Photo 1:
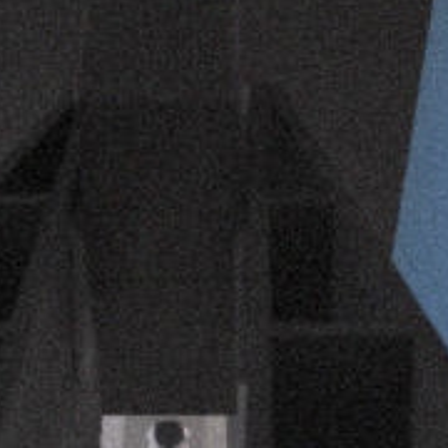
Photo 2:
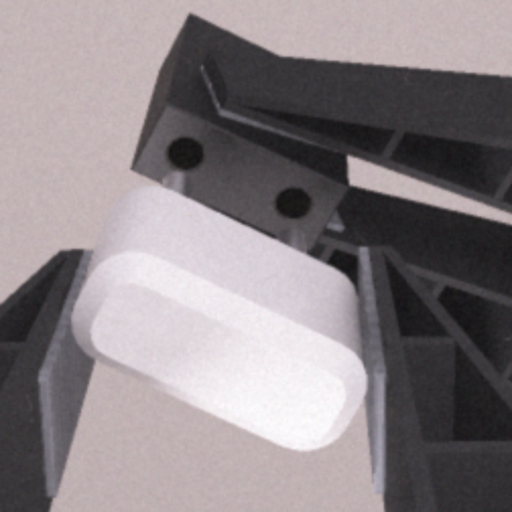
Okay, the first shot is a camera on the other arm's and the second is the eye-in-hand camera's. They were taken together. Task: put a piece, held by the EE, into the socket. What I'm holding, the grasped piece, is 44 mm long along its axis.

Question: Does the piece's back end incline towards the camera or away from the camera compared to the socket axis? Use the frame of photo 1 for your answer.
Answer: away
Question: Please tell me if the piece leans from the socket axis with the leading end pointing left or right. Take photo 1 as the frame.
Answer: right
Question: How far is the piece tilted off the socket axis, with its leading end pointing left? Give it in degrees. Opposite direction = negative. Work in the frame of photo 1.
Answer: -5
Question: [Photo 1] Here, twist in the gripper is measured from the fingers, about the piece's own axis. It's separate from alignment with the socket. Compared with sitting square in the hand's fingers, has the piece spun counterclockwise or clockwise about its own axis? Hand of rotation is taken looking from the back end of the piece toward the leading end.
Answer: clockwise
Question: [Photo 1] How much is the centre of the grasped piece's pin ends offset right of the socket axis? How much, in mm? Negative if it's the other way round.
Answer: -1
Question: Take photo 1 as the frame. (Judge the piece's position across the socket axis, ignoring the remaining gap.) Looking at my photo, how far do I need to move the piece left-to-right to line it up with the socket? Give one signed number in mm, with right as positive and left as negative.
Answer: +1 mm
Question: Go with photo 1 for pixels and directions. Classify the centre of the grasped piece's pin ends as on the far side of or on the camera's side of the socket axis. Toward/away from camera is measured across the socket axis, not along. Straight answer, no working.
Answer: far side
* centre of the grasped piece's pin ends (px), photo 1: (172, 357)
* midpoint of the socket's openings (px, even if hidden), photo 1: (177, 286)
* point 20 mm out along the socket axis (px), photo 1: (182, 404)
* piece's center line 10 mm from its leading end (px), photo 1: (167, 411)
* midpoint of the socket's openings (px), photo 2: (239, 179)
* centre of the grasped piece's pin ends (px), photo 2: (234, 211)
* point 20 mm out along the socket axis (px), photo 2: (232, 243)
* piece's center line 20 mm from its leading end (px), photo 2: (228, 271)
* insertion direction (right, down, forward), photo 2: [0.00, -0.34, 0.94]
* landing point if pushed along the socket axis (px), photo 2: (239, 173)
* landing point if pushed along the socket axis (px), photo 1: (168, 282)
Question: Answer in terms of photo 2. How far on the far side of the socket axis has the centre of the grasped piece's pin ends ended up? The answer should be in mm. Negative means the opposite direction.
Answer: -1
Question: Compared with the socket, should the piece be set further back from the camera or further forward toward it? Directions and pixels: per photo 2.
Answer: Further back
